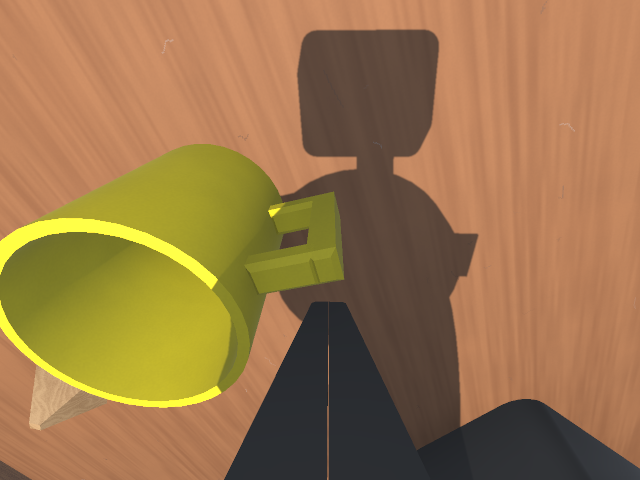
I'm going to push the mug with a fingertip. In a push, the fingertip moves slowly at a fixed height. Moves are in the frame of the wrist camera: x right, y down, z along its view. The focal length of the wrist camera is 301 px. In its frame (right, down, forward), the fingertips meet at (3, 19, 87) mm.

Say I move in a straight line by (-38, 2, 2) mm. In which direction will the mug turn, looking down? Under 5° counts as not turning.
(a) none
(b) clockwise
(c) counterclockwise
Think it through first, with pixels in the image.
The push goes from (328, 306) to (201, 309).
In the image, it goes mostly left.
The center of mass is at (202, 247). Projected to the push's height, it's at (153, 313).
The push's line passes through the center of mass.
Pushing left, through the center of mass, slides it with almost no turn.
Answer: a

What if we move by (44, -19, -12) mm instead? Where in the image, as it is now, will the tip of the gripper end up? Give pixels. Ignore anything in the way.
(507, 240)

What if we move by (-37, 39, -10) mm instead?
(184, 468)

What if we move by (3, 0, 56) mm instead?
(331, 280)

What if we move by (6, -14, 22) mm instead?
(344, 252)

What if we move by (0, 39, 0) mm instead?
(328, 442)
